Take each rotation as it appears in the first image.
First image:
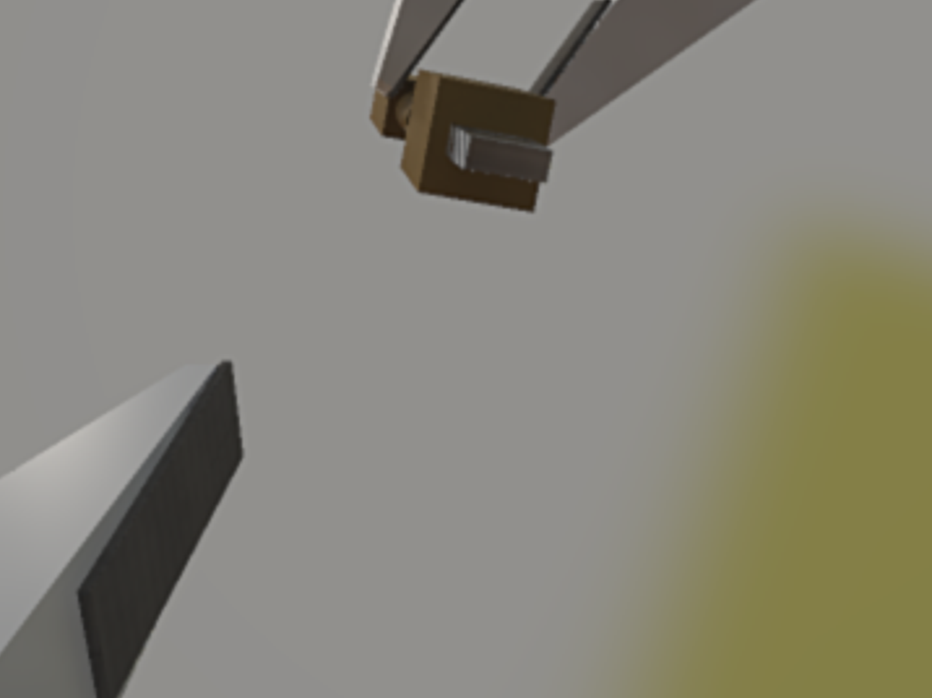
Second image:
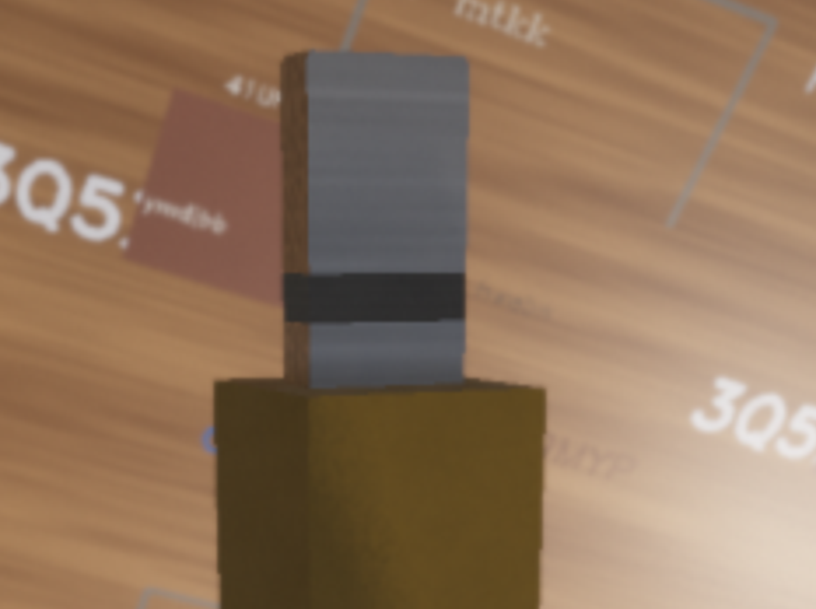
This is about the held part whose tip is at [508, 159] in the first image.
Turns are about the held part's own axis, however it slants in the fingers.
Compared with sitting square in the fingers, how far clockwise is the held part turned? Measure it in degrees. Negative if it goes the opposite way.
-25.2
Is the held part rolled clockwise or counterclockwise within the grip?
counterclockwise
